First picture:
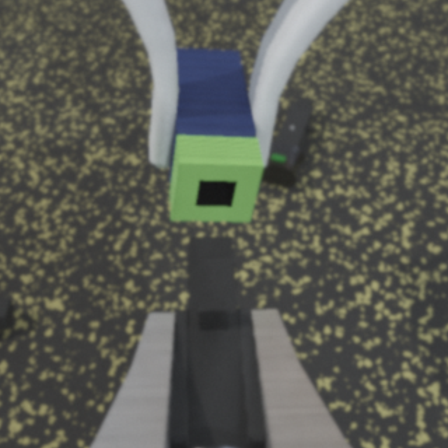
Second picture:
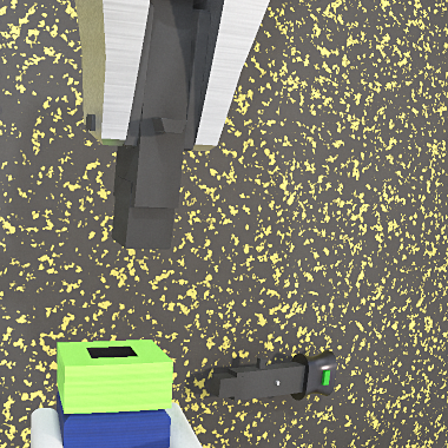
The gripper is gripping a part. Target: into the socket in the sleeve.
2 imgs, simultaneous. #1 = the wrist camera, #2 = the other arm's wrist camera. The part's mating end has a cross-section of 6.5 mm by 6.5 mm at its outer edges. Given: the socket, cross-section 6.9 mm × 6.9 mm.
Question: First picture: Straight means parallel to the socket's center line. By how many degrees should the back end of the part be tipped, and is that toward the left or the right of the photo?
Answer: 3°, toward the right.

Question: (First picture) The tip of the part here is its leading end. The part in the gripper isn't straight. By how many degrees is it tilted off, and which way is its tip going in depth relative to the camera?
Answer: 9°, tip away from the camera

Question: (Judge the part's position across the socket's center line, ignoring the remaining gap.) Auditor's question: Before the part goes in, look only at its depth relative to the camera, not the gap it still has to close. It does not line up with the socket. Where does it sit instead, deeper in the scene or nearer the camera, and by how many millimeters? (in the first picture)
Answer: Nearer the camera, 6.1 mm

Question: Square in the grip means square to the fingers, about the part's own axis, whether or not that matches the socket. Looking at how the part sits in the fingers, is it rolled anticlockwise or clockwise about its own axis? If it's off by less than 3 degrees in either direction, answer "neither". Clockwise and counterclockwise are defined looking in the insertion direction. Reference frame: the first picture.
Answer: neither

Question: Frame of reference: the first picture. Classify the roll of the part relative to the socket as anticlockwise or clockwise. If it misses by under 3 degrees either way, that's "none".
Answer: Anticlockwise

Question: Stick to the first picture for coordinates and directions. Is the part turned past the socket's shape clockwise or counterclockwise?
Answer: counterclockwise
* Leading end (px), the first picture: (210, 251)
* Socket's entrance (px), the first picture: (215, 193)
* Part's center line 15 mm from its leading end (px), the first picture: (214, 337)
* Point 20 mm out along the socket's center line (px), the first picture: (227, 294)
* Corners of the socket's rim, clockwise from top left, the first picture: (199, 180), (237, 181), (231, 206), (195, 206)
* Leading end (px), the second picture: (140, 244)
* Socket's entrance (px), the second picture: (111, 352)
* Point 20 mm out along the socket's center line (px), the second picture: (112, 219)
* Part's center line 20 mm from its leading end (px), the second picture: (153, 99)
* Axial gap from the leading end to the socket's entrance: 16.6 mm
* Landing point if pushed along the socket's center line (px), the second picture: (138, 360)
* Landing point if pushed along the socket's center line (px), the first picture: (203, 171)

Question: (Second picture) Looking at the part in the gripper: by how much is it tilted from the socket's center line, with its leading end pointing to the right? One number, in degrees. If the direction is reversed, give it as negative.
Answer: -6

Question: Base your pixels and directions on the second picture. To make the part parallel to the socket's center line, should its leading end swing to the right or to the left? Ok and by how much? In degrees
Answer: 6 degrees right
